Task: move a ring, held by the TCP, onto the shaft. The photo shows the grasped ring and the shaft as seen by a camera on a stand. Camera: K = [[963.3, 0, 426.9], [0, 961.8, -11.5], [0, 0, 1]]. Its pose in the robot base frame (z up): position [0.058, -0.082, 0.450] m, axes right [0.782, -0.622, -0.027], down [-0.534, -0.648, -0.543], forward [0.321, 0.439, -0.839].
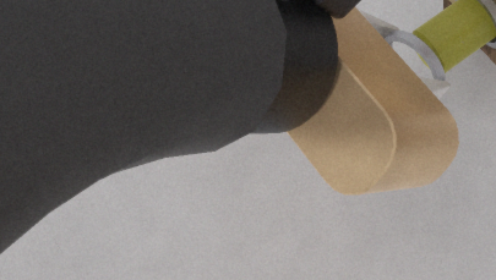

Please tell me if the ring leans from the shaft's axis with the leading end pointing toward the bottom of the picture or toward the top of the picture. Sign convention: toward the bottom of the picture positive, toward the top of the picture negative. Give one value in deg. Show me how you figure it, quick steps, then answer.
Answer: Leading end at (416, 60)
10 mm back along its center line: (402, 73)
If it were straight, that would be at (399, 72)
The difference has a component of 2.6 px toward the bottom of the picture
At about 2.11 px/mm, that's 2.6 / 2.11 = 1.2 mm
Its back end leans asin(1.2 / 10) = 7° that way, so its leading end points toward the top of the picture
Final answer: -7
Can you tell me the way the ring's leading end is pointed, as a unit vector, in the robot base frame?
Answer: [0.96, 0.21, -0.17]
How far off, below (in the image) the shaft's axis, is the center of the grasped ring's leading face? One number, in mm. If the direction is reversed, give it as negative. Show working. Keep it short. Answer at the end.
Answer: Leading end at (416, 60), shaft at (425, 54)
Gap along the axis ≈ 4.9 mm
Pushed straight on, it lands at (424, 54)
Its miss has a component of 0.8 px toward the top of the picture
Scale that way ≈ 2.09 px/mm
Offset = 0.8 / 2.09 = 0.4 mm
Final answer: -0.4
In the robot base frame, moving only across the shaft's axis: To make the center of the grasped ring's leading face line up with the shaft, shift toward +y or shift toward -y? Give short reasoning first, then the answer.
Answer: Move toward the bottom of the picture ≈ 0.4 mm, along [0.00, -0.91, -0.41]
Move further from the camera ≈ -1.5 mm, along [0.00, 0.41, -0.91]
y: 0.4 × -0.91 + -1.5 × 0.41 = -1.0 mm
Final answer: -y
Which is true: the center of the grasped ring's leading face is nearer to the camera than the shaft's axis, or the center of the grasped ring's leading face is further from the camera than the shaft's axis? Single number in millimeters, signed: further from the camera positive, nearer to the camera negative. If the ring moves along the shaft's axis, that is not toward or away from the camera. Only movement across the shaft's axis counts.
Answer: 1.5
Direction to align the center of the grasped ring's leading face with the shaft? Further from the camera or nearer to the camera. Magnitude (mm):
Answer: nearer, 1.5 mm
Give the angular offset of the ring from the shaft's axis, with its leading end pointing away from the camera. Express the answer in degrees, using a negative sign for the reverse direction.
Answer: 14
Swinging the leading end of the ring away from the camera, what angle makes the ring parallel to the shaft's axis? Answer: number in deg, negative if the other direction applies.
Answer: -14
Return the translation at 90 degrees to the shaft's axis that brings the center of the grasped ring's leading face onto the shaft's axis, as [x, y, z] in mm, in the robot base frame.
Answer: [0.0, -1.0, 1.2]
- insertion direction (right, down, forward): [0.78, -0.53, 0.32]
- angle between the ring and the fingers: 45°
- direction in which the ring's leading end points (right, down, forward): [0.63, -0.56, 0.54]
